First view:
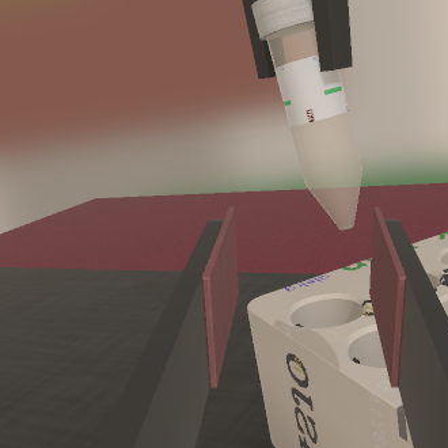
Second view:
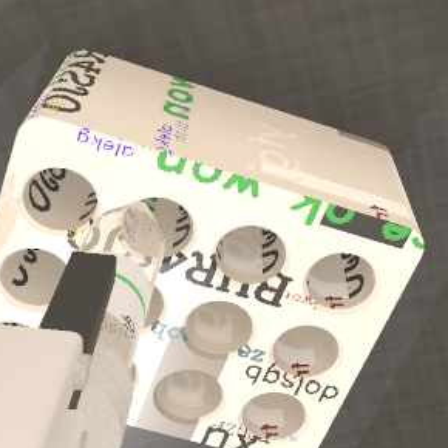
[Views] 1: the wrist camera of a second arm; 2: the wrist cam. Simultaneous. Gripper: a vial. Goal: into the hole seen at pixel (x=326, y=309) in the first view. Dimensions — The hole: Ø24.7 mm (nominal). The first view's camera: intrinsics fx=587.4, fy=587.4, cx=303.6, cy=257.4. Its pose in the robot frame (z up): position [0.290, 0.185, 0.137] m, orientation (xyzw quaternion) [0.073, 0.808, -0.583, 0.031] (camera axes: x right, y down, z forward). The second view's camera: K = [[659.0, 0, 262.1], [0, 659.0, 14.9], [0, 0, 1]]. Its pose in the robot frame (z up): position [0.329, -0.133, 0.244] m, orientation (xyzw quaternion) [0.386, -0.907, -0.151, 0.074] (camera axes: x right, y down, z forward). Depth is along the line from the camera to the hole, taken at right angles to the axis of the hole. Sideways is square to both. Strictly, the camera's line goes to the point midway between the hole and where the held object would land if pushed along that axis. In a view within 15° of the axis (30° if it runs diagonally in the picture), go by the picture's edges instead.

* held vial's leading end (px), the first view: (346, 227)
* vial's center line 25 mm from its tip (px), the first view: (330, 162)
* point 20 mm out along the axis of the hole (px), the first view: (318, 253)
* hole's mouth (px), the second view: (58, 202)
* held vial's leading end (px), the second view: (139, 209)
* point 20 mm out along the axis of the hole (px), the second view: (40, 241)
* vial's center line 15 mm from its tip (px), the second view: (129, 235)
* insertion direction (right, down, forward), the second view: [-0.02, -0.33, 0.94]
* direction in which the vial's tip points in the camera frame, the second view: [0.01, -0.20, 0.98]
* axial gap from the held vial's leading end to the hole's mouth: 18.7 mm
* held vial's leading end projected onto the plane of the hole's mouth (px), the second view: (148, 174)
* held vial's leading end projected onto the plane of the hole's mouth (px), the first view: (352, 274)
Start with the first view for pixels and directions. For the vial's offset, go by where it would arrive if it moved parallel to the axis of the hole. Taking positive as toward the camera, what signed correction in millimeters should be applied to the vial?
+30.2 mm
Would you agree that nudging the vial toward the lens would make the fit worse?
No
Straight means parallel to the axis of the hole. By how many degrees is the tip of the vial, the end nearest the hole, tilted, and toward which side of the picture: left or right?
7.2° to the right
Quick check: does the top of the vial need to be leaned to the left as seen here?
No.
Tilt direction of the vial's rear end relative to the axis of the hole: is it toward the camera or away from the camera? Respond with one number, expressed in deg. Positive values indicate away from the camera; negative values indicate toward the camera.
3.7
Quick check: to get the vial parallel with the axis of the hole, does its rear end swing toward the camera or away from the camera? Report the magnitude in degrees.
3.7° toward
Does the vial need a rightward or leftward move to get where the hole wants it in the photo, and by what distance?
Leftward, 10.7 mm
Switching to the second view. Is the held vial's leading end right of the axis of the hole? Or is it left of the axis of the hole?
right
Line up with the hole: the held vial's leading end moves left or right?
left
